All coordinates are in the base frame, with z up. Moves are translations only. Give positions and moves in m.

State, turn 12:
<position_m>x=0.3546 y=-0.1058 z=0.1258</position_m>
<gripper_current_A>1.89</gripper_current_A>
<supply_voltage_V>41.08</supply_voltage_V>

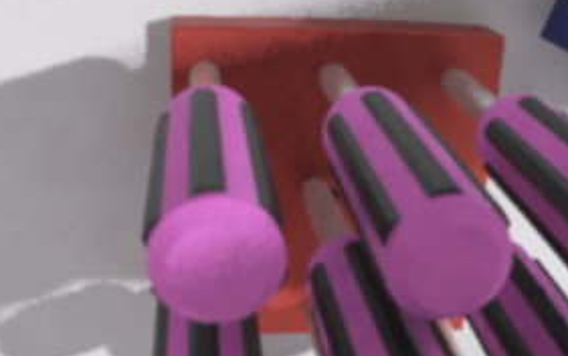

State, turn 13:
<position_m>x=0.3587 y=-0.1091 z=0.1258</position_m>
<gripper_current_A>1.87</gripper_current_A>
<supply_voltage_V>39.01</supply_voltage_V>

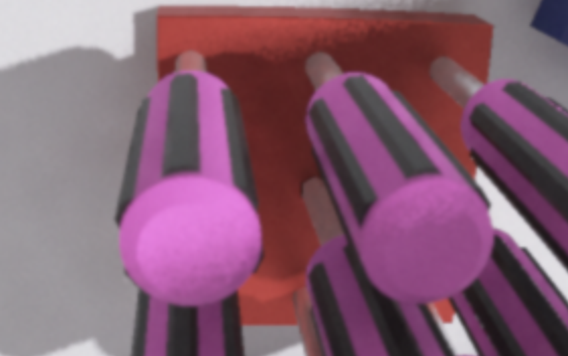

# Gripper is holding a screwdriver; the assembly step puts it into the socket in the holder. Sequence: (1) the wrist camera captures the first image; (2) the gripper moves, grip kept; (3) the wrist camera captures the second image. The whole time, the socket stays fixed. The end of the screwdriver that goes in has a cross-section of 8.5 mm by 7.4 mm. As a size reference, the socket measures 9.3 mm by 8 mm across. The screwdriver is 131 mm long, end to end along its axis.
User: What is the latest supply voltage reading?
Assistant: 39.01 V
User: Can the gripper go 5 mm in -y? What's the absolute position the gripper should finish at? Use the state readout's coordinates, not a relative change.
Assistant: x=0.3587 y=-0.1141 z=0.1258
